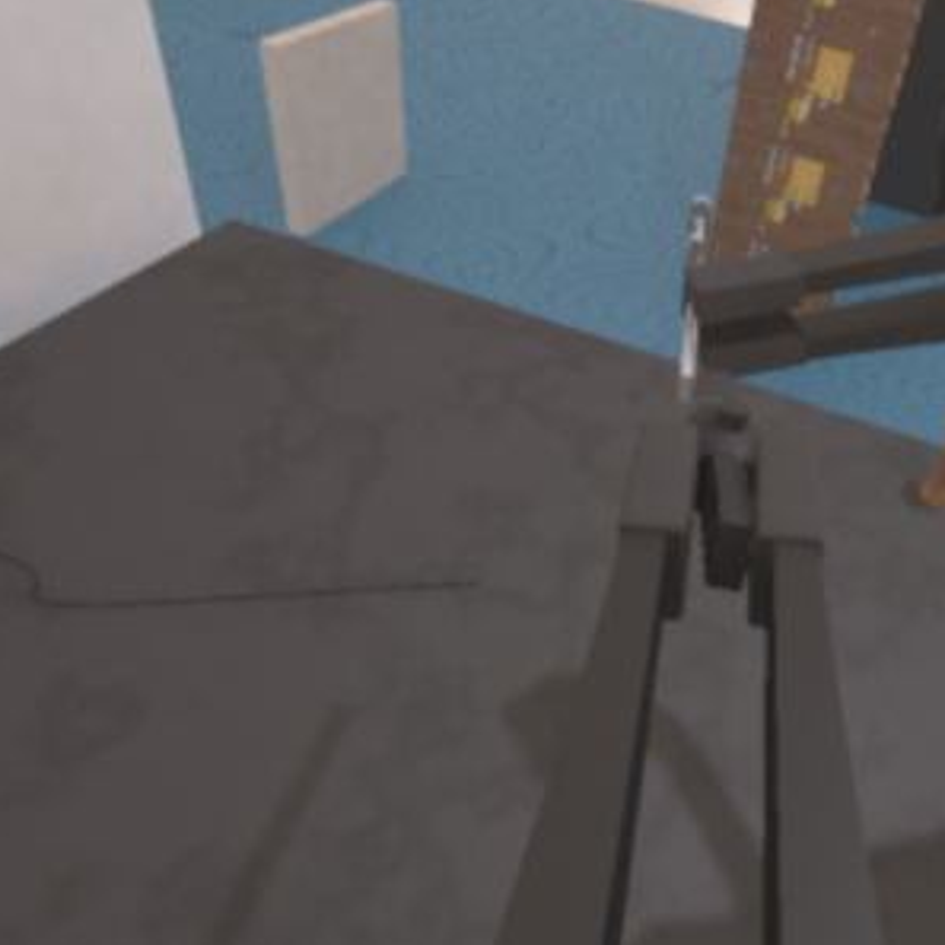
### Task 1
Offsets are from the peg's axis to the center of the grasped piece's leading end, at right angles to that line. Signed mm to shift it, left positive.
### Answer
4.4 mm
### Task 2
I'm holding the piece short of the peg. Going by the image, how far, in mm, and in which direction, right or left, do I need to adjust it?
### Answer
4.4 mm, left
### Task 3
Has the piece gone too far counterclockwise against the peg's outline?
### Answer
No
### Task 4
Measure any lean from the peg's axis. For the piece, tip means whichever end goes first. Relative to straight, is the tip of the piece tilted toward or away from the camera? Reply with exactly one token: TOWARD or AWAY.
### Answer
AWAY
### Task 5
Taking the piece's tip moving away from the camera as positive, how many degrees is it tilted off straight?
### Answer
6.5°
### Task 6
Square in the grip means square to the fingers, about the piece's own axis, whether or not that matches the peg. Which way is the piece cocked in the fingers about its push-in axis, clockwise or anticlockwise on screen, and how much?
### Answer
clockwise, 8.9°
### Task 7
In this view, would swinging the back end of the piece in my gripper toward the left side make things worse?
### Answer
No
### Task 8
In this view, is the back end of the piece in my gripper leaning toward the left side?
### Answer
No
